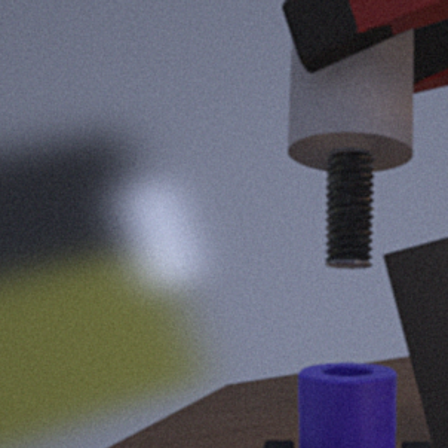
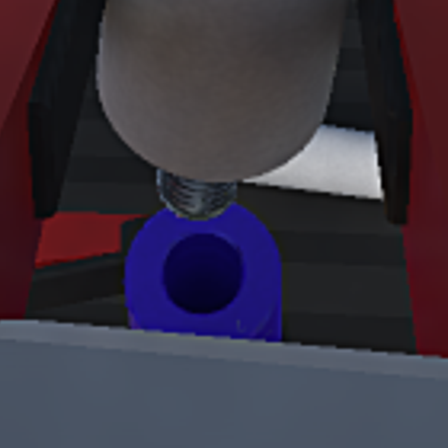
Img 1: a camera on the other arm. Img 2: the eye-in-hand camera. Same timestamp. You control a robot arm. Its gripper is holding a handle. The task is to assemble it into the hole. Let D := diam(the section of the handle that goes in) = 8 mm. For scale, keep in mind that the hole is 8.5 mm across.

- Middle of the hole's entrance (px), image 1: (347, 370)
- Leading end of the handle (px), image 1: (348, 266)
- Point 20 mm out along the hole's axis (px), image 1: (348, 249)
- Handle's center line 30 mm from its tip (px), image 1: (351, 77)
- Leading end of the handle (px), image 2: (196, 183)
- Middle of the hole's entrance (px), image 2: (202, 270)
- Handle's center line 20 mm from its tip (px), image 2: (216, 56)
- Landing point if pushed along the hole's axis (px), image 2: (202, 272)
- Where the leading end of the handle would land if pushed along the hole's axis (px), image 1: (348, 371)
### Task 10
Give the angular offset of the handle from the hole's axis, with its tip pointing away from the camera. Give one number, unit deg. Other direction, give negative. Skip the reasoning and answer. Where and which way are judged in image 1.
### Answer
-6.7
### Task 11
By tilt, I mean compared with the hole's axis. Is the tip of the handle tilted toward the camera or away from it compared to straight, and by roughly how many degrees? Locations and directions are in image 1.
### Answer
Toward the camera, 6.7°
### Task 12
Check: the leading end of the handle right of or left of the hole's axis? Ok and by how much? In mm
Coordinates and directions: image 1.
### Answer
Right, 0.1 mm
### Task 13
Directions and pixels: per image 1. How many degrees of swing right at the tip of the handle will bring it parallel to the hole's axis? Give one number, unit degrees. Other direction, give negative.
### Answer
0.7
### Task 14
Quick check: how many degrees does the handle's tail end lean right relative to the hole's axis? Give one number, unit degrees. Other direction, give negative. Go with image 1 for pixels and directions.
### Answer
0.7
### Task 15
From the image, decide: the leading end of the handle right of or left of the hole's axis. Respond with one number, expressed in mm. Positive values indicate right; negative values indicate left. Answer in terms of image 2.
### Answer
0.0
